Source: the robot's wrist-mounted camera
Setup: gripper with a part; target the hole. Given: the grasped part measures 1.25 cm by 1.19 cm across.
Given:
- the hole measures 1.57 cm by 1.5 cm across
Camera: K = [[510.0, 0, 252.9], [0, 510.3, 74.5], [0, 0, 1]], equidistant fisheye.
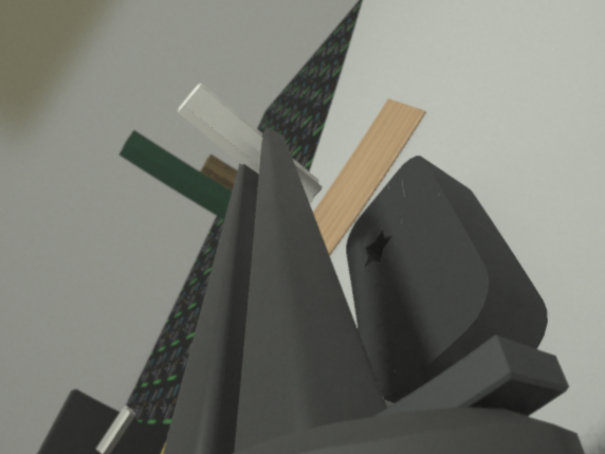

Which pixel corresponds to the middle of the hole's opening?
[375, 248]
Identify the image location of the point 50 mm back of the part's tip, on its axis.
[197, 102]
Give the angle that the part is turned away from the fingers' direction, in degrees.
101 deg
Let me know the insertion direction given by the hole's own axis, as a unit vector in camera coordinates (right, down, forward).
[0.84, 0.54, 0.08]
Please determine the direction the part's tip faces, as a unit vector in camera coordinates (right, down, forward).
[0.76, 0.64, 0.08]
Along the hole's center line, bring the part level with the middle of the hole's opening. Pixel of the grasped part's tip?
[373, 232]
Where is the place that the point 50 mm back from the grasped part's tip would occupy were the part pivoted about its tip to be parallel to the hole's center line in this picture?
[185, 117]
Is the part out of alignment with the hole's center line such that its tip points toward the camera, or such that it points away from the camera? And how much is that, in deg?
away, 1 deg
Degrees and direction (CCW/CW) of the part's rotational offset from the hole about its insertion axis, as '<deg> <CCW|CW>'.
8 CW
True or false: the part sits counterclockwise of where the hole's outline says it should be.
False.
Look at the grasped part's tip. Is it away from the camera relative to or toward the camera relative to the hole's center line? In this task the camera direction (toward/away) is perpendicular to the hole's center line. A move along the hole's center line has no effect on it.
away
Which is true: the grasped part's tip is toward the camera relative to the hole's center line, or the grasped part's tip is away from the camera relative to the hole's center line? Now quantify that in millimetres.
away, 8.5 mm
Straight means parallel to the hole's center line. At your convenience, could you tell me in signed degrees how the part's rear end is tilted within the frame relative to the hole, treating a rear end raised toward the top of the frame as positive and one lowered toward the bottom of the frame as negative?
+7°
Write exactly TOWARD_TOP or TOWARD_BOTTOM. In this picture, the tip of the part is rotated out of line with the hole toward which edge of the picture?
TOWARD_BOTTOM
